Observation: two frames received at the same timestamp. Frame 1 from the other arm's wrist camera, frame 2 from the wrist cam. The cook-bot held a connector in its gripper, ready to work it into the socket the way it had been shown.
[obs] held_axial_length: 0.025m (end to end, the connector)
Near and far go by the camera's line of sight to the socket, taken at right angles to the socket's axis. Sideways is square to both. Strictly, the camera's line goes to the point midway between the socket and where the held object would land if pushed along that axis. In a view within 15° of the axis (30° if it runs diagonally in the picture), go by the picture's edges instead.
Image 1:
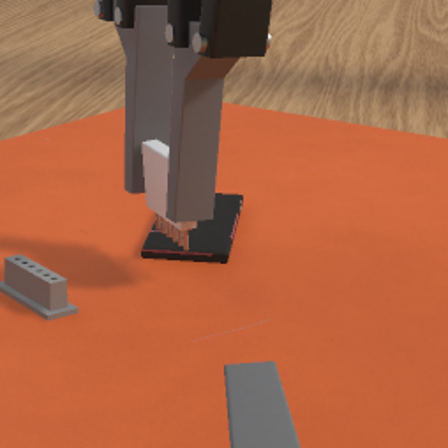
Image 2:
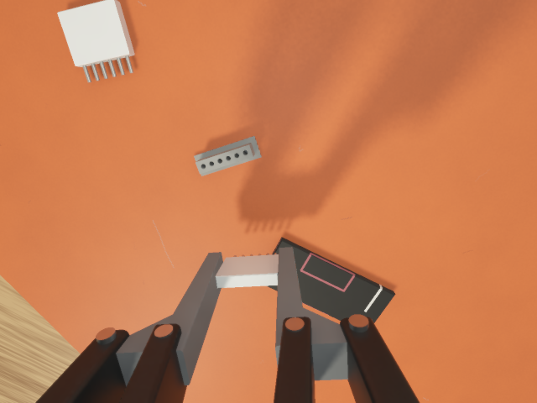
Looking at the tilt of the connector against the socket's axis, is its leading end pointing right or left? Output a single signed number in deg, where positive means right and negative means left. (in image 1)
5

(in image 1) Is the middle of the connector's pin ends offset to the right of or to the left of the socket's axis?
right

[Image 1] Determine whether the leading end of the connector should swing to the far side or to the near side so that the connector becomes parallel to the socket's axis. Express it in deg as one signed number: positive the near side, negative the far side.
3

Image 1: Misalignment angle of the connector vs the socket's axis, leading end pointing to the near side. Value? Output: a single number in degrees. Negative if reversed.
-3

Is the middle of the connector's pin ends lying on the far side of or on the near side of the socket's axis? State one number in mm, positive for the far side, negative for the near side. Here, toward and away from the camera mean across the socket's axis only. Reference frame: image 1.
23

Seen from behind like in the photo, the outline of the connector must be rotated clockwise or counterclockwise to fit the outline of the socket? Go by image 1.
counterclockwise

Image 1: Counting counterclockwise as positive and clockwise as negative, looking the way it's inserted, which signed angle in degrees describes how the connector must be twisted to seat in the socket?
12°
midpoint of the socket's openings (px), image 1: x=34, y=268
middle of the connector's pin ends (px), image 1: x=172, y=238
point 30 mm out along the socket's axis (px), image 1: x=33, y=151
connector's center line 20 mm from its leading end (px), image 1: x=167, y=167
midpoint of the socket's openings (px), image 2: x=224, y=159
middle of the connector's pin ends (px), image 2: x=255, y=255
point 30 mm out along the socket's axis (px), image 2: x=205, y=176
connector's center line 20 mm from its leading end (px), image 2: x=248, y=275
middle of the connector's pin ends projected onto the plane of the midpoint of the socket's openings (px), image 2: x=255, y=255
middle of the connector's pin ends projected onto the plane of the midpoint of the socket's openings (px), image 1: x=172, y=240

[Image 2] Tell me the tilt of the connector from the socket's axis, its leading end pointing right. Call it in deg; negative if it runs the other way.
4
